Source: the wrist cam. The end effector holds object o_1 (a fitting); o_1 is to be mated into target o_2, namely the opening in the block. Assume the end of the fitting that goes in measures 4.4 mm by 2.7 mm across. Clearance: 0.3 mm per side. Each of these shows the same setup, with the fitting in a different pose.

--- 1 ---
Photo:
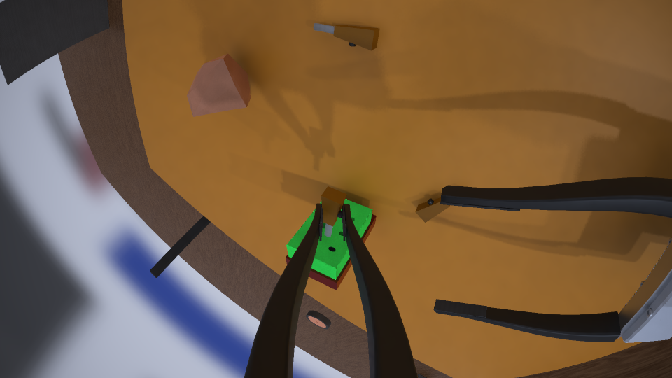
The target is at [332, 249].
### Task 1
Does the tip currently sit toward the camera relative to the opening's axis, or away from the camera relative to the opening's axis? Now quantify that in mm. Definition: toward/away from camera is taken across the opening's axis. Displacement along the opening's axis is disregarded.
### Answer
Away, 2.2 mm
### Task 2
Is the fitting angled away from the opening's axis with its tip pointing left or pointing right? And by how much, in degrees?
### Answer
Left, 5°
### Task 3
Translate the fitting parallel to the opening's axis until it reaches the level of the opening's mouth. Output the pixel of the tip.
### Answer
[327, 246]
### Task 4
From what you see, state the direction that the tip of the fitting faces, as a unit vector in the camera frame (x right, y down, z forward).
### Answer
[-0.12, 0.68, 0.72]
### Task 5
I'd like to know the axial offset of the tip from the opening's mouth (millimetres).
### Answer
12.4 mm

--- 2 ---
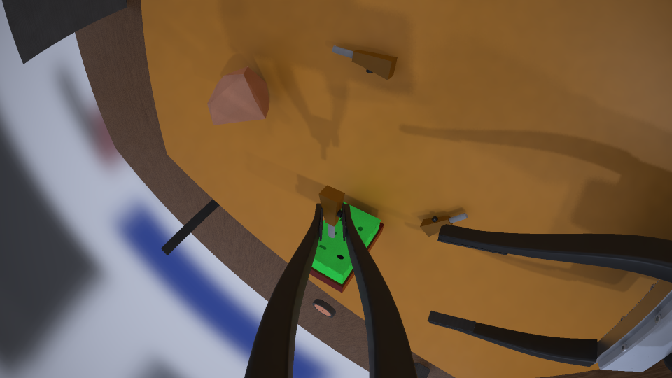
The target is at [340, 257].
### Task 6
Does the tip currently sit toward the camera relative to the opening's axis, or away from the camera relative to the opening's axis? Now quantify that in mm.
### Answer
Toward, 1.8 mm
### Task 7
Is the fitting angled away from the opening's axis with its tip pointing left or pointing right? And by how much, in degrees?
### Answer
Right, 1°
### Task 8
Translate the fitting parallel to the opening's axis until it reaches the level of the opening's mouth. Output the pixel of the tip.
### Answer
[331, 258]
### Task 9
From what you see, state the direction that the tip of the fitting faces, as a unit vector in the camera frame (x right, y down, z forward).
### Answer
[-0.02, 0.71, 0.70]
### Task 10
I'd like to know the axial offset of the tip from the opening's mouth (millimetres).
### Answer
29.5 mm

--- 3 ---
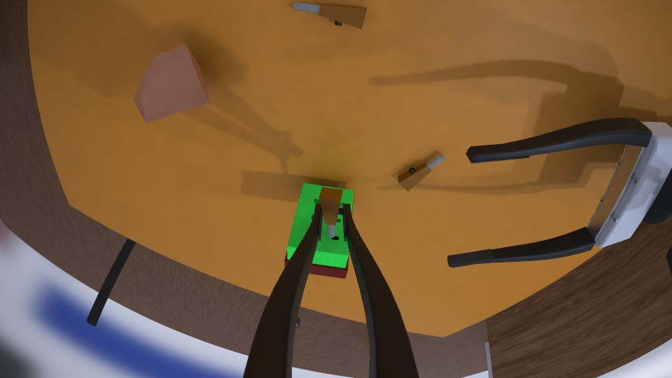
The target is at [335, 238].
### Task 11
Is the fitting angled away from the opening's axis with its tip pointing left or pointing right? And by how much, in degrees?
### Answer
Right, 5°
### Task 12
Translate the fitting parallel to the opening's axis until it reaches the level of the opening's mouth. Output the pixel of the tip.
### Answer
[330, 237]
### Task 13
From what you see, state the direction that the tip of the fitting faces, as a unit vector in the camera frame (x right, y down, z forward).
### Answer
[-0.02, 0.71, 0.70]
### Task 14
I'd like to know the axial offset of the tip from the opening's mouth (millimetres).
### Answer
1.7 mm

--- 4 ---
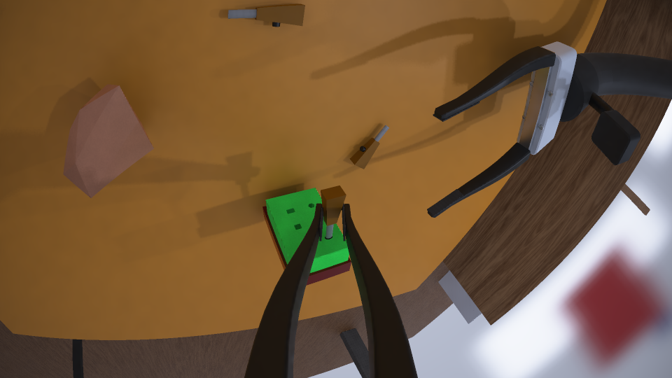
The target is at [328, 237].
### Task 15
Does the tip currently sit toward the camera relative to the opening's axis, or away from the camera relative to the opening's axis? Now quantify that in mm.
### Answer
Toward, 0.1 mm
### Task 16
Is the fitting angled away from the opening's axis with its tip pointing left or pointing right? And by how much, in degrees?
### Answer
0°
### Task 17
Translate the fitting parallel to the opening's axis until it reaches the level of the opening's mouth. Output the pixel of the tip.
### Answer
[328, 237]
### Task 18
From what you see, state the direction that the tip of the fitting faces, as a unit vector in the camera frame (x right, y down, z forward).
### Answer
[-0.08, 0.74, 0.67]
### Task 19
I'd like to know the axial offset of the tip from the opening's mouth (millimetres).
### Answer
0.7 mm

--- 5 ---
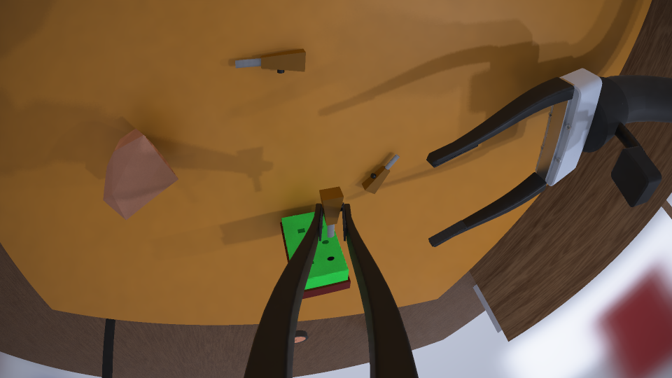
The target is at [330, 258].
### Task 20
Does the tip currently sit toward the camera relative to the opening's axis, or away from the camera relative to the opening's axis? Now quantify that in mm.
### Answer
0.0 mm
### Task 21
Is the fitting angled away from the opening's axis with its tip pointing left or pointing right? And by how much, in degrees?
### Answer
0°
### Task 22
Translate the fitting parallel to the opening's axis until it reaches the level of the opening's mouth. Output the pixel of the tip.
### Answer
[330, 258]
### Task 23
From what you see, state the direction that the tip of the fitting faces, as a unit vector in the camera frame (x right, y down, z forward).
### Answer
[-0.03, 0.72, 0.70]
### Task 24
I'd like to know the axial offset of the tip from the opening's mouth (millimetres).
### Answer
26.0 mm

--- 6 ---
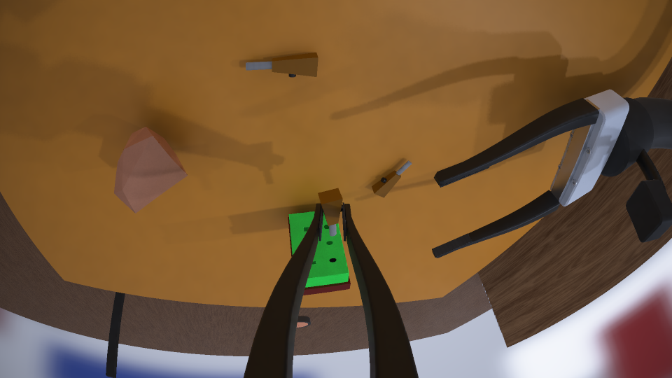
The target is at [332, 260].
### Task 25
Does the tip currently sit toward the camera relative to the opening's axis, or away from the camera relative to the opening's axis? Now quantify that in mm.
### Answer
Away, 2.5 mm
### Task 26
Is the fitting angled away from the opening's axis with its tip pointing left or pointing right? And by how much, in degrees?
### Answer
Right, 3°
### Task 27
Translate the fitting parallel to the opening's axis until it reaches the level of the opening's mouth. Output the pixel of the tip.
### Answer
[332, 257]
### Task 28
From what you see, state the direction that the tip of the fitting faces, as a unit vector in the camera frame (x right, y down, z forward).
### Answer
[0.03, 0.66, 0.75]
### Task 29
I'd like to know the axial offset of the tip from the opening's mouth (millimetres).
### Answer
29.4 mm

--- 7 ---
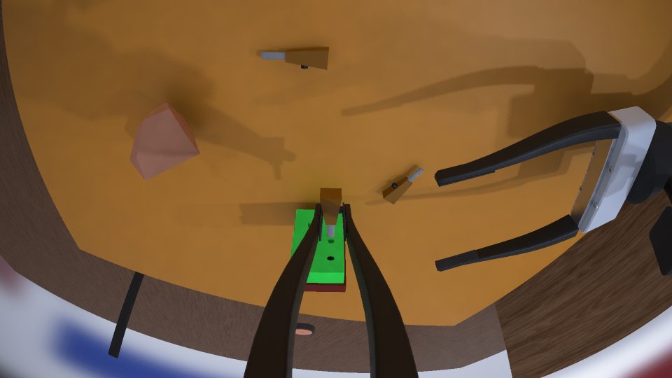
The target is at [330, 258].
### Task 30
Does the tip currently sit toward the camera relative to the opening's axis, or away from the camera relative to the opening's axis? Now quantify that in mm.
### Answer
0.0 mm
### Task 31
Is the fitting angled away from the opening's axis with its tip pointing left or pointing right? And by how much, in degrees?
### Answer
0°
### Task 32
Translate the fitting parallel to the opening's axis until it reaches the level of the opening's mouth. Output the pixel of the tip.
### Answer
[330, 258]
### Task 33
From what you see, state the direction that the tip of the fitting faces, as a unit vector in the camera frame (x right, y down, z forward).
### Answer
[-0.02, 0.71, 0.70]
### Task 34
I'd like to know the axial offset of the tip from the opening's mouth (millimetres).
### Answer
25.9 mm

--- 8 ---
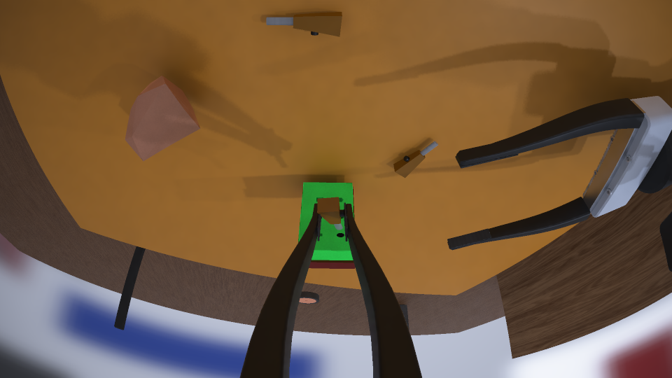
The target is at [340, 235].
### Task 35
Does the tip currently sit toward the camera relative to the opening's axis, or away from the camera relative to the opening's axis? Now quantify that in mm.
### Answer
Toward, 0.6 mm
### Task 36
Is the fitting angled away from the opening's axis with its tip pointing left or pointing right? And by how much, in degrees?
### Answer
Right, 10°
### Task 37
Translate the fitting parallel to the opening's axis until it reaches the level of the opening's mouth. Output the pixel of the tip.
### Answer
[338, 235]
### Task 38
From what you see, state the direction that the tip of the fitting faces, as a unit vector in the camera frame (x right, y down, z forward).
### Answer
[0.16, 0.44, 0.88]
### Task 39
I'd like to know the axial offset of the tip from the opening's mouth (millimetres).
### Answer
10.2 mm
